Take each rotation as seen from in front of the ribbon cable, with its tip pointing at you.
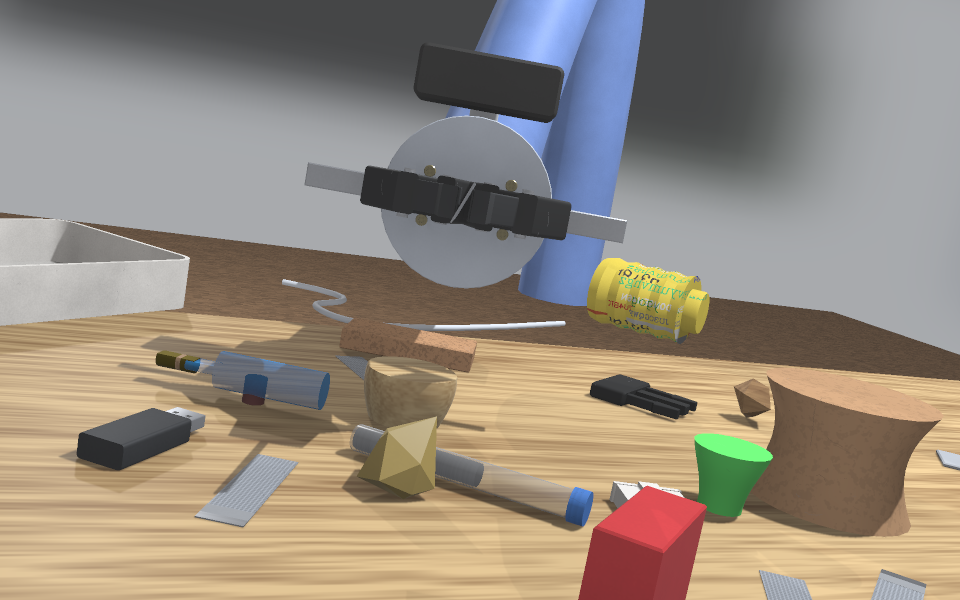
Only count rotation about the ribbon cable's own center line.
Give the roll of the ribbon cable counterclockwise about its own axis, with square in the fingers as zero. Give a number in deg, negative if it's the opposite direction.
-21.1
